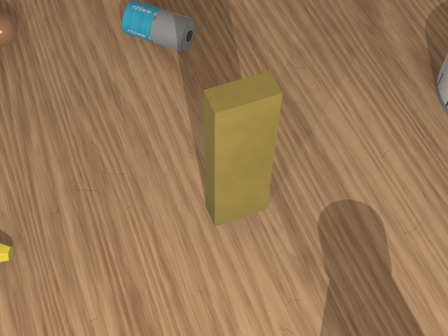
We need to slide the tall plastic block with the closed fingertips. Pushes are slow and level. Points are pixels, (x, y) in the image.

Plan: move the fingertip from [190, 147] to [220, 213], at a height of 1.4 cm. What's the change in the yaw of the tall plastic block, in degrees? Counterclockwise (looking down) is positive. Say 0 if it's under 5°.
48
